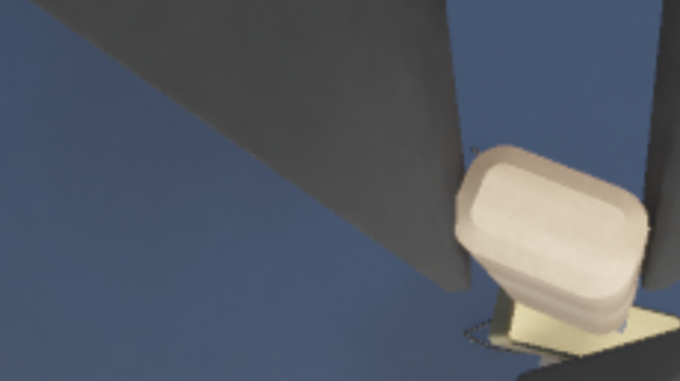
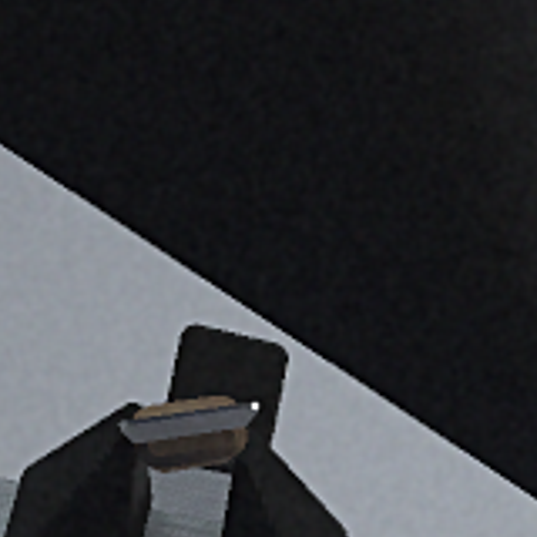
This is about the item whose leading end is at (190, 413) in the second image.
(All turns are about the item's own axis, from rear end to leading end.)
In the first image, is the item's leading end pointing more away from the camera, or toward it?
away

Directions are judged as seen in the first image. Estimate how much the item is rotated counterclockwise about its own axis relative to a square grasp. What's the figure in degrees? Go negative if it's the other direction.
-23

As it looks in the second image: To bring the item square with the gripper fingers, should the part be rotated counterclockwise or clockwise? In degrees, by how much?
23 deg clockwise

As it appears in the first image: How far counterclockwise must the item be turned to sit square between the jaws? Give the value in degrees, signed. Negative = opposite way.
23

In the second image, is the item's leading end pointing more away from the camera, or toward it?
toward

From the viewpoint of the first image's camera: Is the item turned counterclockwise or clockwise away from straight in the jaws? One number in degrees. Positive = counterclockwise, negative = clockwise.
-23
